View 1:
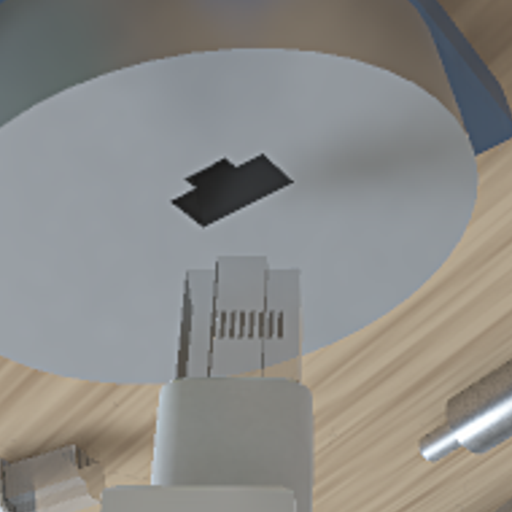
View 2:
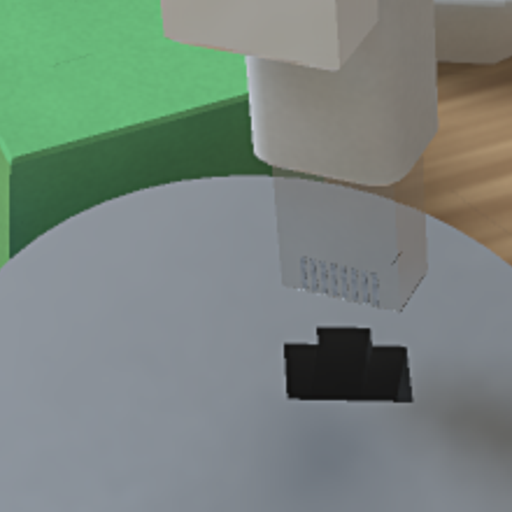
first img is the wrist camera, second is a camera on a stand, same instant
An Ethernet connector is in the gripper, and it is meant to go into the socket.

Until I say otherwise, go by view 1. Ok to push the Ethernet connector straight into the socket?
Not yet. Tilt the Ethernet connector's tail end 12° right and 7° farther from the camera, pivoting on its tip. Twist it 28° counterclockwise, as seen from its tail end. Shift the Ethernet connector 0.7 mm right. Then guide it straight in.
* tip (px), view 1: (245, 287)
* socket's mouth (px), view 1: (232, 191)
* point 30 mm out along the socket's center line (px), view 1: (285, 437)
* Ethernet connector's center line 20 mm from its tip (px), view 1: (235, 453)
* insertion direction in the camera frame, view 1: [-0.19, -0.75, 0.63]
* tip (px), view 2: (355, 280)
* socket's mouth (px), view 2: (347, 372)
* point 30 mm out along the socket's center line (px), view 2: (383, 148)
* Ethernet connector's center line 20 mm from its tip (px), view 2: (343, 95)
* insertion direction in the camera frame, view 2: [-0.03, 0.74, 0.68]
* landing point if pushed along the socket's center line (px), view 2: (341, 368)
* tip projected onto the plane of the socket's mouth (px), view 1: (225, 191)

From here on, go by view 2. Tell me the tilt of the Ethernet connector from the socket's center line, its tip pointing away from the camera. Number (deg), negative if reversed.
-10

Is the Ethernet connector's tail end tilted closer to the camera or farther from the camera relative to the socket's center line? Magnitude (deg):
farther, 10°
